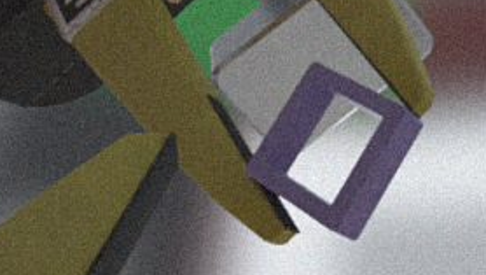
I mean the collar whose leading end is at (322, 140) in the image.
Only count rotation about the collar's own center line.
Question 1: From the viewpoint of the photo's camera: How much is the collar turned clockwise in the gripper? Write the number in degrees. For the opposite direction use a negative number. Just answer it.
-19

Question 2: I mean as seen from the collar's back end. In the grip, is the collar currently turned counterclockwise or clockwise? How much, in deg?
Clockwise, 19°
